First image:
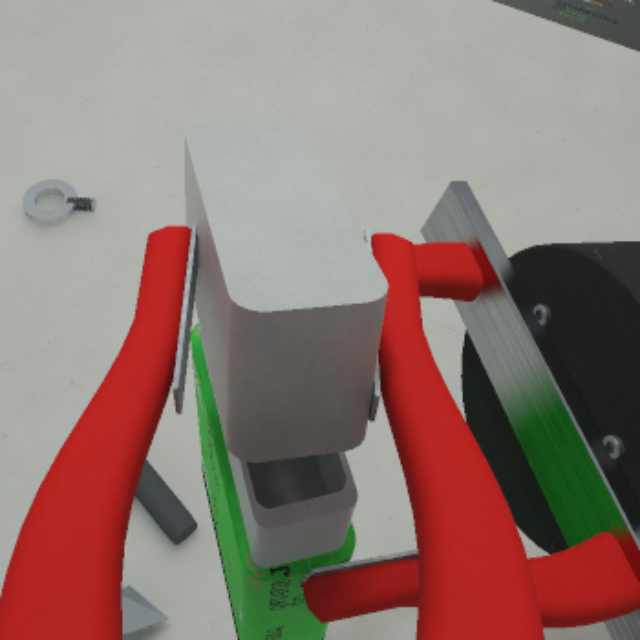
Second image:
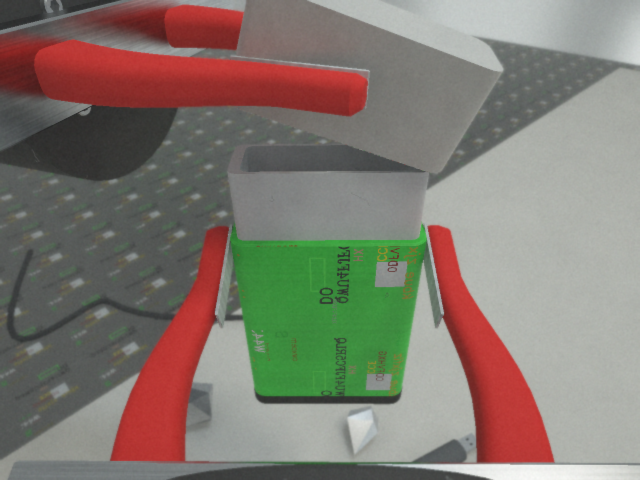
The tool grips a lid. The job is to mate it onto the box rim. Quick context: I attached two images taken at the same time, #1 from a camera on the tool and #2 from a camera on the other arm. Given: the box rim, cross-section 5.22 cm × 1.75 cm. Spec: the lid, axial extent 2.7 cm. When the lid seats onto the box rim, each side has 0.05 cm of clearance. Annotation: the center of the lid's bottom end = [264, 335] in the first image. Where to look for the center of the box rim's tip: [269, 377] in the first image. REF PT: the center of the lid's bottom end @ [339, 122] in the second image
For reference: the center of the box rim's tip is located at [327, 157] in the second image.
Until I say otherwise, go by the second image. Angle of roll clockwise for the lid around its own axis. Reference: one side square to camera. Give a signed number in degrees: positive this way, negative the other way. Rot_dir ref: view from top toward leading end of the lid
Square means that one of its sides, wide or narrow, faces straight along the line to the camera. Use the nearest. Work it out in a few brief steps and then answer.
Across its leading end, its midline runs from [233, 86] to [438, 155]
Square to the camera, that would run from [237, 80] to [439, 162]
So it's rolled about 7° counterclockwise
Final answer: -7
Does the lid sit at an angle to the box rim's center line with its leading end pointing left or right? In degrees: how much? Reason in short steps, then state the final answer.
Leading end at [339, 122]
20 mm back along its center line: [369, 46]
If it were straight, that would be at [341, 38]
The difference has a component of 28.3 px right
At about 4.38 px/mm, that's 28.3 / 4.38 = 6.5 mm
Its top leans asin(6.5 / 20) = 19° that way, so its leading end points left
Final answer: Left, 19°
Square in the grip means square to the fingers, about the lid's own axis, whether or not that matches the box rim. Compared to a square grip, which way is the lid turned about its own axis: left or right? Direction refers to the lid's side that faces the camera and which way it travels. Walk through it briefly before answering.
Across its leading end, its midline runs from [233, 86] to [438, 155]
Square in the fingers, that would run from [241, 76] to [439, 167]
So it's rolled about 13° right
Final answer: Right
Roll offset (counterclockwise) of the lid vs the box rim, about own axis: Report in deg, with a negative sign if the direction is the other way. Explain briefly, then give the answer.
Across its leading end, its midline runs from [233, 86] to [438, 155]
Matched to the box rim, that would run from [232, 88] to [437, 152]
So it's rolled about 3° clockwise
Final answer: -3
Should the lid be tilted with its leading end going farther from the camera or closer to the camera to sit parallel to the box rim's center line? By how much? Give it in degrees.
Closer, 6°
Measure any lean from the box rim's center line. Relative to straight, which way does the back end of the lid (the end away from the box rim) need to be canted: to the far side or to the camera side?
Far side
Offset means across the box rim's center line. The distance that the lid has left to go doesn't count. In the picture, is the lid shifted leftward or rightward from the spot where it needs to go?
It's shifted rightward.
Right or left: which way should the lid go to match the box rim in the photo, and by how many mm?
Left, 3.0 mm
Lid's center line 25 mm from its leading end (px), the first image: [271, 209]
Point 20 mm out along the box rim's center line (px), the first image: [273, 316]
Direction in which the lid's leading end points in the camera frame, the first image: [-0.05, 0.84, 0.54]
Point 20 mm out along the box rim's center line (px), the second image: [327, 82]
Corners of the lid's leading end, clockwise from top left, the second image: [242, 69], [434, 136], [443, 178], [223, 104]
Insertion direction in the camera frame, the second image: [0.01, 0.80, 0.60]
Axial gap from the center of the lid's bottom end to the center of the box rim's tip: 9.7 mm
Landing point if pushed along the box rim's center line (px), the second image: [339, 156]
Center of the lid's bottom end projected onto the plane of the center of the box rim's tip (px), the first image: [263, 363]
